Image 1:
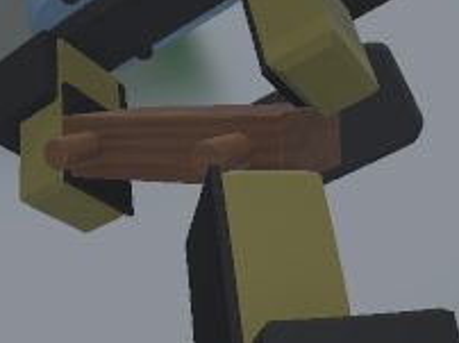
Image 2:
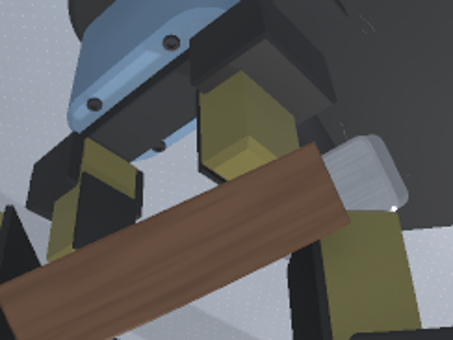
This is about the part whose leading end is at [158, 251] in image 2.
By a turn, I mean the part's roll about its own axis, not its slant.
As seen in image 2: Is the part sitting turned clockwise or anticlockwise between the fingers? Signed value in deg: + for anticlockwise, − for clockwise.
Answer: 25
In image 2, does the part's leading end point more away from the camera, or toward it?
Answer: Away
